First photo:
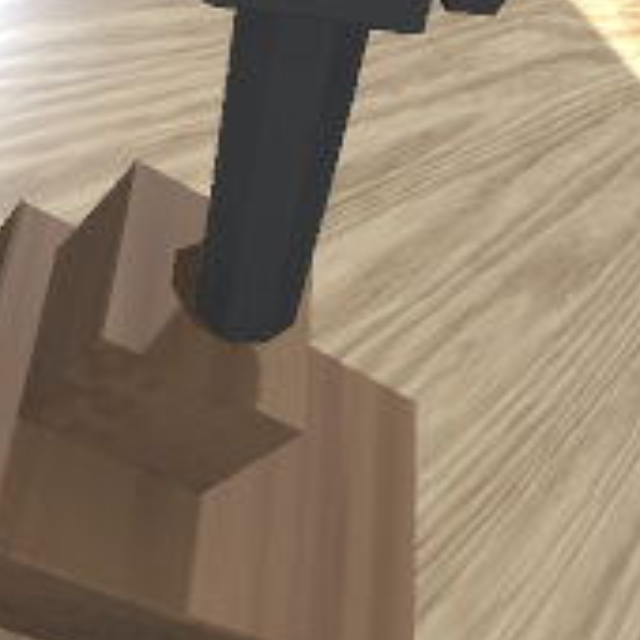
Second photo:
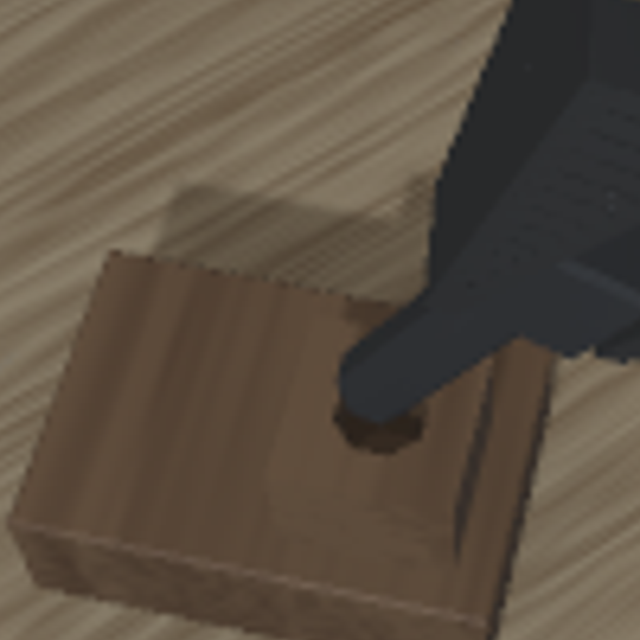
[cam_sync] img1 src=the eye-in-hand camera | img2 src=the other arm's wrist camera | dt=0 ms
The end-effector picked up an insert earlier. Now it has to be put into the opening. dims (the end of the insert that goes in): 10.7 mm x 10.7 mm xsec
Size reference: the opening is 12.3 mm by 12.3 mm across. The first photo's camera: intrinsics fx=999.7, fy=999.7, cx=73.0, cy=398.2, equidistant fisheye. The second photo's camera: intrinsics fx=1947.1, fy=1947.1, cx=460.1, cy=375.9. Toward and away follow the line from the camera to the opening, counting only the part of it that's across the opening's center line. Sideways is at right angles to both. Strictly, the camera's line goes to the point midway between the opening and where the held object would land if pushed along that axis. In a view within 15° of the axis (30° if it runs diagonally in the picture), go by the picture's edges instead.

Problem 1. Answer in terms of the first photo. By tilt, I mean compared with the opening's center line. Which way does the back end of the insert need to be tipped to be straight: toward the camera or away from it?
The back end needs to be tipped away from the camera.
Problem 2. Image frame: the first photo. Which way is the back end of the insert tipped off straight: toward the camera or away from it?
The back end is tipped toward the camera.
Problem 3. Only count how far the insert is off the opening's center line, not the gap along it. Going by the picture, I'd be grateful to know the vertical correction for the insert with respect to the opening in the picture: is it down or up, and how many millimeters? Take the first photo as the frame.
Up, 2.9 mm
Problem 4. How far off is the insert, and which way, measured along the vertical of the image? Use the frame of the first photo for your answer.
2.9 mm toward the bottom
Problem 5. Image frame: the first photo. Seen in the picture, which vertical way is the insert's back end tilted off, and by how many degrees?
Up, 25°
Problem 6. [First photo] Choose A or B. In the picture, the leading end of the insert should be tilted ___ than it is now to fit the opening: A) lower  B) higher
B
